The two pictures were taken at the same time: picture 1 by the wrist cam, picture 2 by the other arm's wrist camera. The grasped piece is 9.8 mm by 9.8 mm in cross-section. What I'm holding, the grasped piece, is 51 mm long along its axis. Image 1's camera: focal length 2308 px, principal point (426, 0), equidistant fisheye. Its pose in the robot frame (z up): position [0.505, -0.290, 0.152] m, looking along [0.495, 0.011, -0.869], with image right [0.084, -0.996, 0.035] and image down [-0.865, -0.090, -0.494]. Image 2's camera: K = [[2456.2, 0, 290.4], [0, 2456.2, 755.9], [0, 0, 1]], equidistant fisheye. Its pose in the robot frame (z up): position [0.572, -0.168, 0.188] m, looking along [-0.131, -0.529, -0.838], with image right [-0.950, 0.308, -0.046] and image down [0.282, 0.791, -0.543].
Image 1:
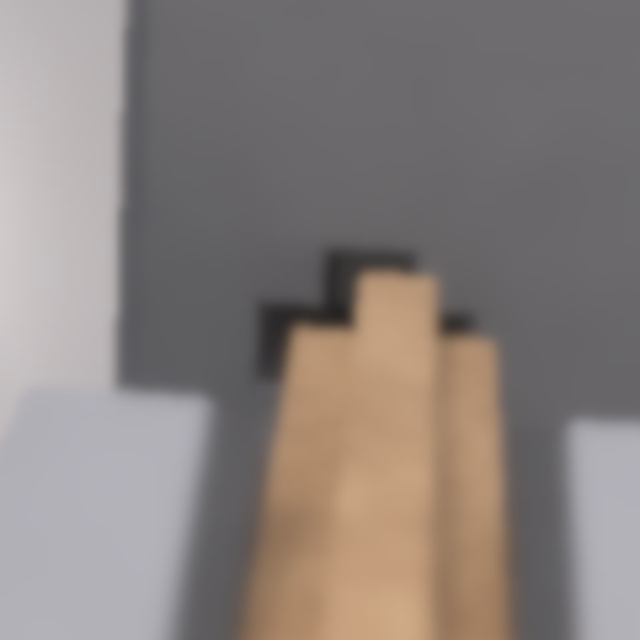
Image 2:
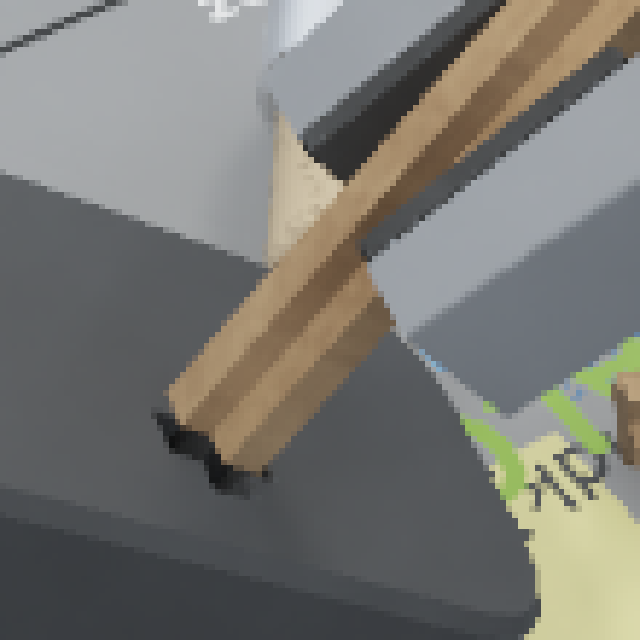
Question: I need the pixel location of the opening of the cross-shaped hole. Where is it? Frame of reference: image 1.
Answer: (364, 351)
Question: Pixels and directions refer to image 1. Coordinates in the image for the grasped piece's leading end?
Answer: (392, 368)
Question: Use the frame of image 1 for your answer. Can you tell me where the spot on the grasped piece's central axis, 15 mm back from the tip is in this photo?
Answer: (384, 497)
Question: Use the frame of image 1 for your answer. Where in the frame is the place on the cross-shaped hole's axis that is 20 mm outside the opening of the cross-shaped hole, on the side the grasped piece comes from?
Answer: (348, 523)
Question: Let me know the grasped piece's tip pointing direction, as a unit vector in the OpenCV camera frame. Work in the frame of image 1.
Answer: [0.01, -0.23, 0.97]
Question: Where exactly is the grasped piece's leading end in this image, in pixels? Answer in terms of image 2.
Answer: (221, 424)
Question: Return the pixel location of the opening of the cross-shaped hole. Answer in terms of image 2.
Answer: (215, 445)
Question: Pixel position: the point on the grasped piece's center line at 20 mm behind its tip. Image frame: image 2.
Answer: (381, 242)
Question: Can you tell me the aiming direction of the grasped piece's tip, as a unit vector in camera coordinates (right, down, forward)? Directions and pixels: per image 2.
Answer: [-0.60, 0.61, 0.52]
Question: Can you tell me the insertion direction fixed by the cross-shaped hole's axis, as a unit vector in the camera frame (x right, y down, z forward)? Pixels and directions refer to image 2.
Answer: [-0.60, 0.61, 0.52]
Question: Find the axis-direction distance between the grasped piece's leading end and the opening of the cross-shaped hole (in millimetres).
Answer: 1.1 mm
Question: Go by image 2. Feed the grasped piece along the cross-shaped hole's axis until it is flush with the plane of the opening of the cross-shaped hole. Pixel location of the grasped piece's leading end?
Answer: (212, 433)
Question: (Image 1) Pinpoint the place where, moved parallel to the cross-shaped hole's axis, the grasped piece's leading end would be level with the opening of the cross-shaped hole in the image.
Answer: (393, 360)
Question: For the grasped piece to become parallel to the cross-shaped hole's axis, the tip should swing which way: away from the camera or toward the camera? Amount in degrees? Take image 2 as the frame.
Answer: 0°
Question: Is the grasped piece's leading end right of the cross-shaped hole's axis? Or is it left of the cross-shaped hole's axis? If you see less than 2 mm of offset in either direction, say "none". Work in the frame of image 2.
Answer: none
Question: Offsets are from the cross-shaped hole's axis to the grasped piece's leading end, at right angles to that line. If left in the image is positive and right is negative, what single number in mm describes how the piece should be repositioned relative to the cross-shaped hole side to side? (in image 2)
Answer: -0.7 mm
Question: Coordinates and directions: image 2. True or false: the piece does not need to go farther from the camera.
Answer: True
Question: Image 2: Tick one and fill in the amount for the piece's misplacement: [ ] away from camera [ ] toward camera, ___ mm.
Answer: Away from camera, 1.3 mm
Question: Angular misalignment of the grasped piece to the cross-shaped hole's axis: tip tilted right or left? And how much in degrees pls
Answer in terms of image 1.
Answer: 0°
